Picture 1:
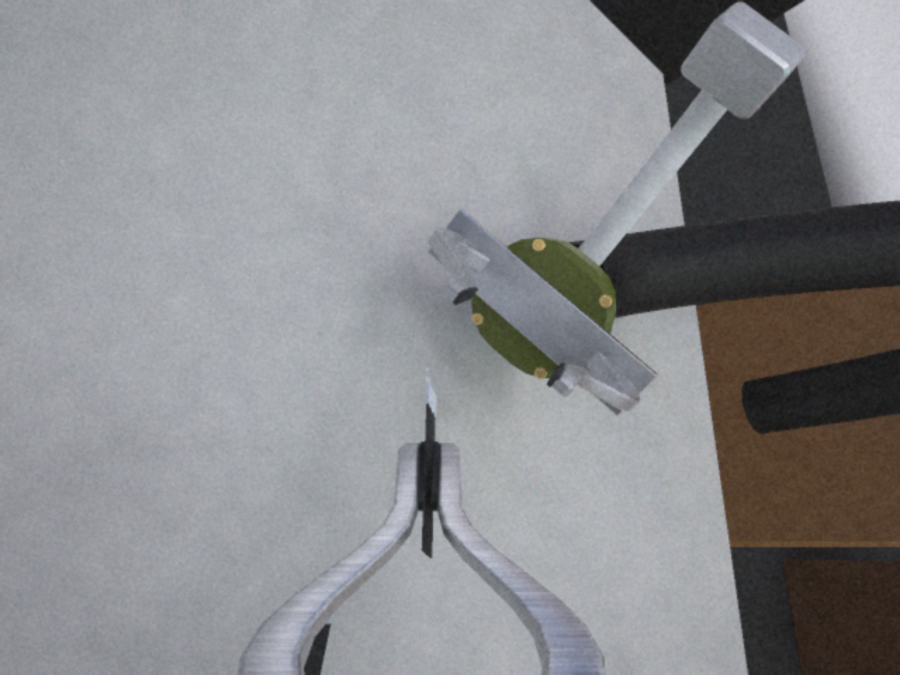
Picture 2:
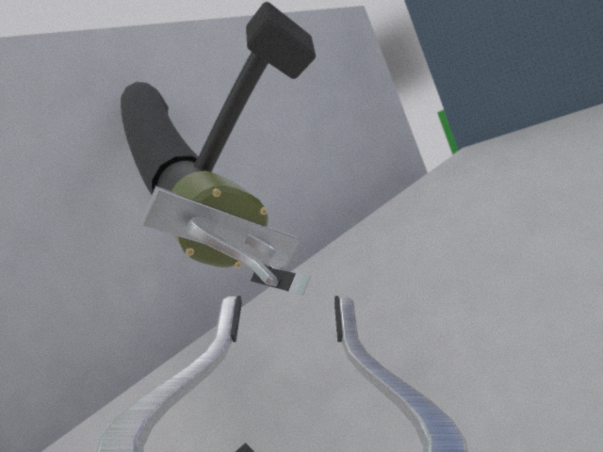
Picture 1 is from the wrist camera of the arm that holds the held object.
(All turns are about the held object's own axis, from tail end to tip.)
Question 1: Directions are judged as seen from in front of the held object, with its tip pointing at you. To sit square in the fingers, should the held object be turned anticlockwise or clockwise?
anticlockwise
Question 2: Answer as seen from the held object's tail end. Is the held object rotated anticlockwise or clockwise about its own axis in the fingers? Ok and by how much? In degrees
10° anticlockwise
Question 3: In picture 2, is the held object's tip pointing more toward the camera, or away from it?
toward
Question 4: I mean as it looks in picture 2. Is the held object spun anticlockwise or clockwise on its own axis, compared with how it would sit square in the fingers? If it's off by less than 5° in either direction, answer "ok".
clockwise
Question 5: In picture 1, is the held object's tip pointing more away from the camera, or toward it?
away
